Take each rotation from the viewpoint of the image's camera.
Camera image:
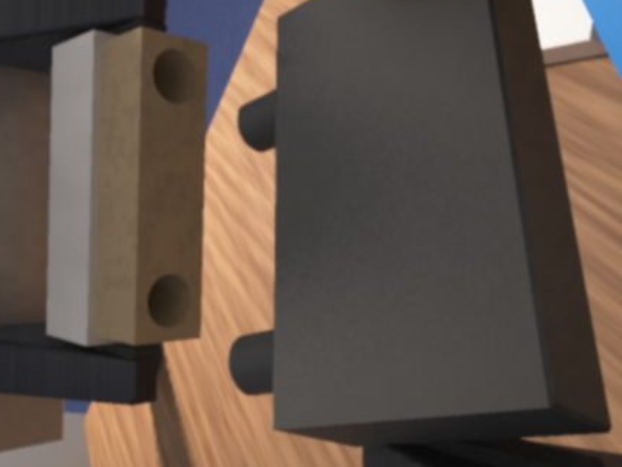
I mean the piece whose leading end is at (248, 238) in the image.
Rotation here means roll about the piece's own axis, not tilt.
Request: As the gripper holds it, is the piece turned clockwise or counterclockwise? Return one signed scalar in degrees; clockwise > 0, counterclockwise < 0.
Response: 23
